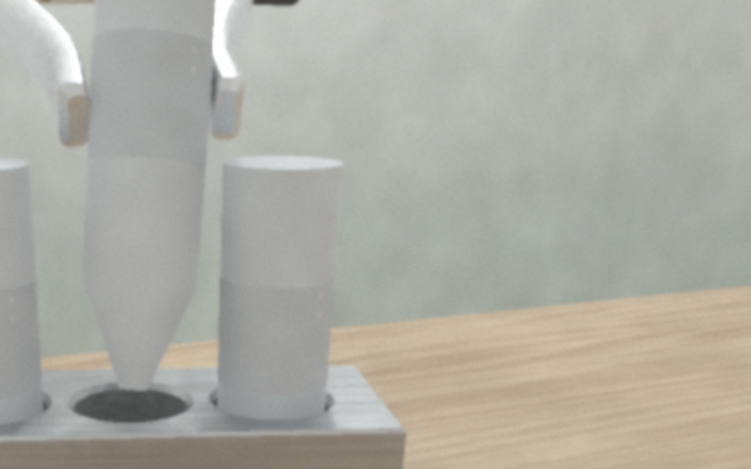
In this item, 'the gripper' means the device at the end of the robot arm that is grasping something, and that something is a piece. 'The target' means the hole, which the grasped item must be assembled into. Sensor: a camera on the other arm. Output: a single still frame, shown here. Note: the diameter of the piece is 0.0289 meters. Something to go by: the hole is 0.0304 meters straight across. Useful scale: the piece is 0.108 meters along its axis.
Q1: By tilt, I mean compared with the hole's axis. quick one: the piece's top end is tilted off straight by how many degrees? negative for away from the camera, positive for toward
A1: -13°

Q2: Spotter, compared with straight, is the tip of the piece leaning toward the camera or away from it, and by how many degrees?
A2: Toward the camera, 13°

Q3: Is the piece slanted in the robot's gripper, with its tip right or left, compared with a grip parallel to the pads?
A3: left

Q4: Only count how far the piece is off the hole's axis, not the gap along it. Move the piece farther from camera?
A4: Yes

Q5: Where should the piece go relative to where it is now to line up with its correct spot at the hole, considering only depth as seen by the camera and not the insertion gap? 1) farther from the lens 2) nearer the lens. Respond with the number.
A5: 1

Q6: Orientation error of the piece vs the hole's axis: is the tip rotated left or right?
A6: left
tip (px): [133, 388]
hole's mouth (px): [130, 401]
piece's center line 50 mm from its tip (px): [145, 183]
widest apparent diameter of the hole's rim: 114 px
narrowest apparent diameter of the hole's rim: 37 px
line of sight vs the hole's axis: 71°
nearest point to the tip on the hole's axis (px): [130, 379]
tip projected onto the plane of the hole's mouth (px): [133, 411]
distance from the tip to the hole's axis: 8.0 mm
